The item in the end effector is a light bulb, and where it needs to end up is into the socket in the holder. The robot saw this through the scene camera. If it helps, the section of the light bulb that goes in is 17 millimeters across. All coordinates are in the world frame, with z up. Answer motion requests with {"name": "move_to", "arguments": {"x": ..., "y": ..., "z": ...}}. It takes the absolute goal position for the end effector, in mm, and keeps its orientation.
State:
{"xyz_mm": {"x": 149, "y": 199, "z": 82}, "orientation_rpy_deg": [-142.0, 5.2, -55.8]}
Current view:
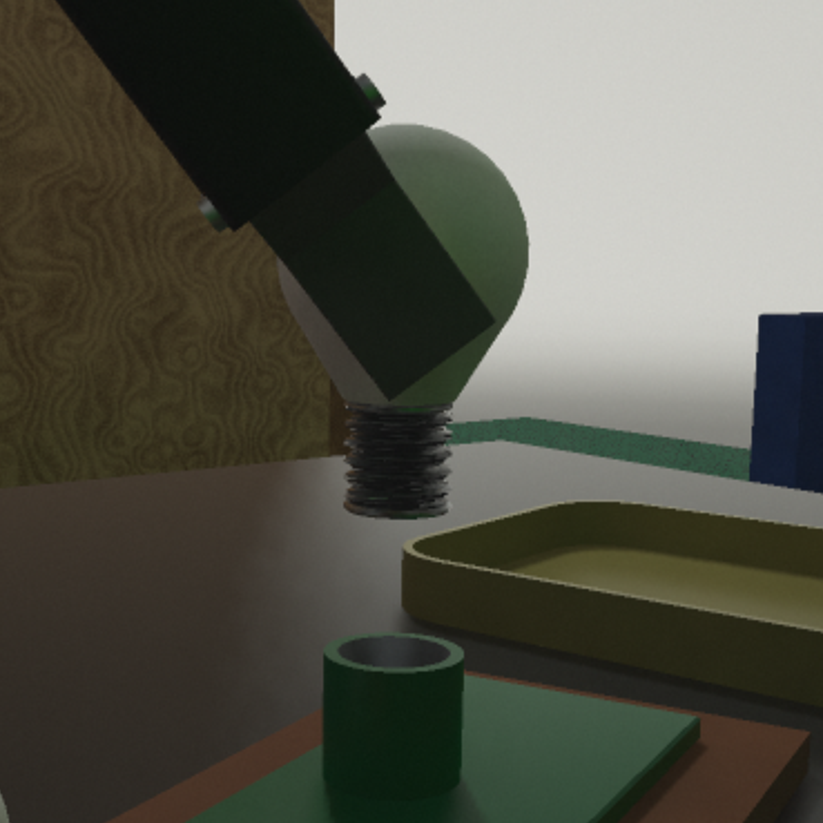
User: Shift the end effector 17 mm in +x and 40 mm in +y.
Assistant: {"name": "move_to", "arguments": {"x": 166, "y": 239, "z": 82}}
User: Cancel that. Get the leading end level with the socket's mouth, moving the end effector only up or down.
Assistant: {"name": "move_to", "arguments": {"x": 149, "y": 199, "z": 60}}
